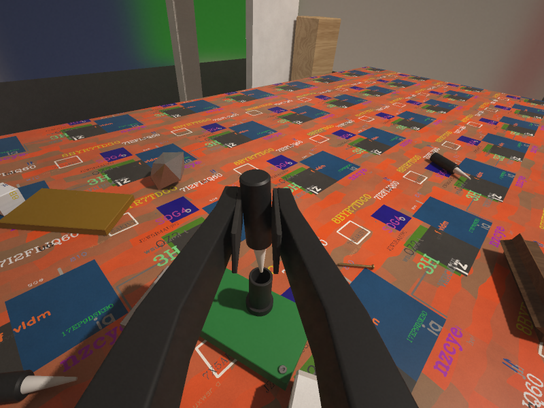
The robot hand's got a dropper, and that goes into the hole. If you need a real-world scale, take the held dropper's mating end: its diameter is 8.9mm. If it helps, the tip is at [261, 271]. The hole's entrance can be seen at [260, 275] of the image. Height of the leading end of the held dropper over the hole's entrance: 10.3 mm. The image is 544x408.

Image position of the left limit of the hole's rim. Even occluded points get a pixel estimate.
[251, 275]
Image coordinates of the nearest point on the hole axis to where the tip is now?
[261, 265]
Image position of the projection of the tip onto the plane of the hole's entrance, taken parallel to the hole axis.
[260, 281]
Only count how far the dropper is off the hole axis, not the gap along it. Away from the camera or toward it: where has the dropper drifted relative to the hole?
Toward it
